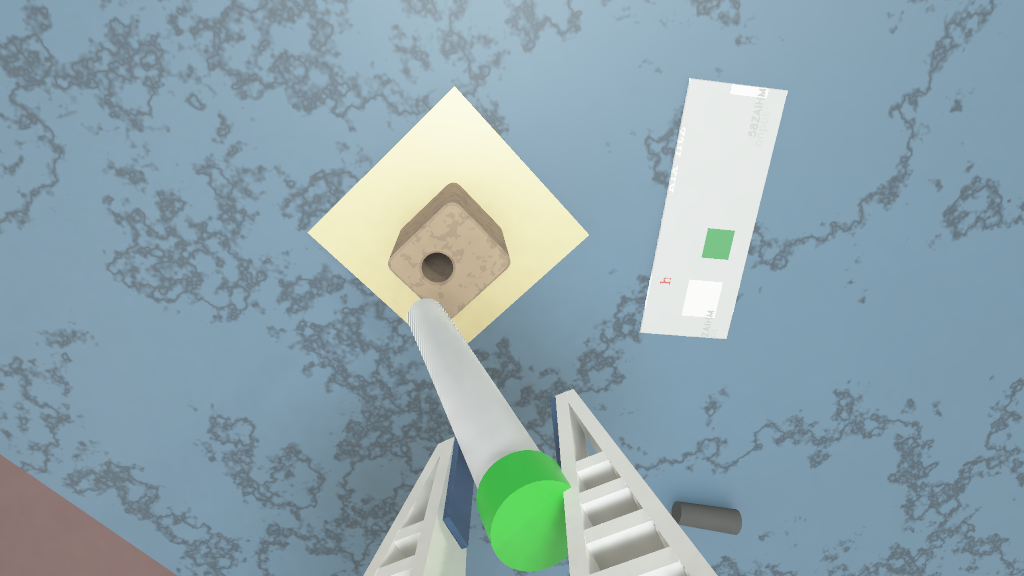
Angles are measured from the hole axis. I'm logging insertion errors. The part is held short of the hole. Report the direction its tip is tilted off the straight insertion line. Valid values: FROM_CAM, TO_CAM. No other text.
FROM_CAM

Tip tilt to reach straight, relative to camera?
8° toward the camera.

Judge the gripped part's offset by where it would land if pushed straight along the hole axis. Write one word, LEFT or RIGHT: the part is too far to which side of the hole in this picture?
LEFT

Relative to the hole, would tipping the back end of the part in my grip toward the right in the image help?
No

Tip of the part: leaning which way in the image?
Left

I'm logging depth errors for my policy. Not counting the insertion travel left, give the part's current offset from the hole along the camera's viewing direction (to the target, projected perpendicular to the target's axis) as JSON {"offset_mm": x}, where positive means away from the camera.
{"offset_mm": -3}
